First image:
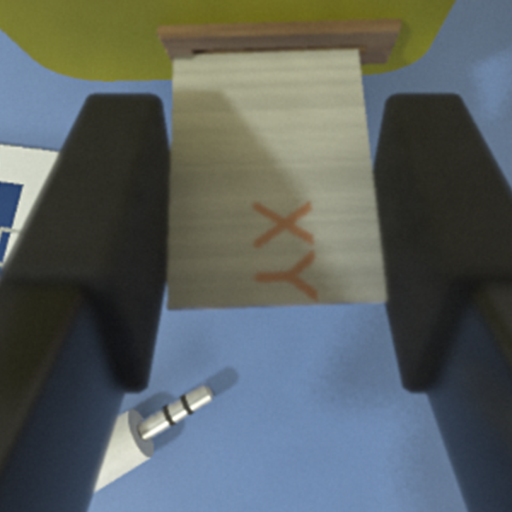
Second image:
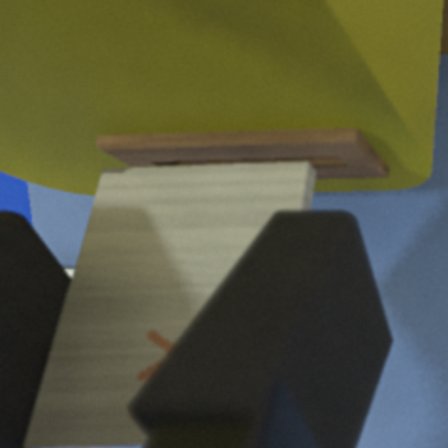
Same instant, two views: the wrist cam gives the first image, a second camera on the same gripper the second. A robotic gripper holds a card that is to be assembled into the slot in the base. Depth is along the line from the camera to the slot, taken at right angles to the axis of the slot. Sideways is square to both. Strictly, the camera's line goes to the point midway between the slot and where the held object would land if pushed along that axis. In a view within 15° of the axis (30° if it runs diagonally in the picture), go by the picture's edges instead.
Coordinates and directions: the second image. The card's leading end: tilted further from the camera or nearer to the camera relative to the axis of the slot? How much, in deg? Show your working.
If it were straight, the card would be seen about 67° from end-on
It's seen about 62° from end-on
Its back end leans 67 - 62 = 5° nearer to the camera, so its leading end points further from the camera
Answer: Further, 5 degrees
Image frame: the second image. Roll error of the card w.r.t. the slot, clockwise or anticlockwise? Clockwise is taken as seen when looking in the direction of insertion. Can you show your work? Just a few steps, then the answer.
Across its leading end, its midline runs from (110, 172) to (312, 165)
Matched to the slot, that would run from (114, 175) to (309, 162)
So it's rolled about 3° clockwise
Answer: Clockwise
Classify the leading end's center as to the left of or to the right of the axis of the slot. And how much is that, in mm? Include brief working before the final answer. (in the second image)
Leading end at (211, 169), slot at (250, 164)
Gap along the axis ≈ 2.8 mm
Pushed straight in, it lands at (215, 148)
Its miss has a component of 37.1 px to the left
Scale that way ≈ 9.57 px/mm
Offset = 37.1 / 9.57 = 3.9 mm
Answer: Left, 3.9 mm
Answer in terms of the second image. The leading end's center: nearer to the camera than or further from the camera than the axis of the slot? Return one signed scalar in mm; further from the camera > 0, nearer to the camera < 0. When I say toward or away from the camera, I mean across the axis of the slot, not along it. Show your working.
The second image: leading end at (211, 169), slot at (250, 164)
The first image: leading end at (265, 55), slot at (278, 51)
Let g be the gap along the axis, d the offset away from the second image's camera, and s the offset to the right in the second image
s ≈ -3.9 mm
In the second image it looks 1.5 mm out along the axis: 0.92 g + 0.4 d + 0.01 s = 1.5
In the first image it looks -1.7 mm across the axis (right is positive): -0.59 d + 0.81 s = -1.7
Solving: g = 2.7 mm, d = -2.5 mm
Answer: -2.5
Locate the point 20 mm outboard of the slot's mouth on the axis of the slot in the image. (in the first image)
(280, 190)
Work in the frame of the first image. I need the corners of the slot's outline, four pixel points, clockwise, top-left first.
(190, 49), (367, 44), (365, 53), (194, 58)
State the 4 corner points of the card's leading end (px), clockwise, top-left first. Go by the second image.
(103, 167), (308, 160), (316, 170), (117, 177)
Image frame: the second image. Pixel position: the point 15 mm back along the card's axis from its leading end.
(186, 286)
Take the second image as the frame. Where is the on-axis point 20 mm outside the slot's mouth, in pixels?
(226, 317)
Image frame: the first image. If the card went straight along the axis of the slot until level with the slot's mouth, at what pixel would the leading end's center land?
(265, 37)
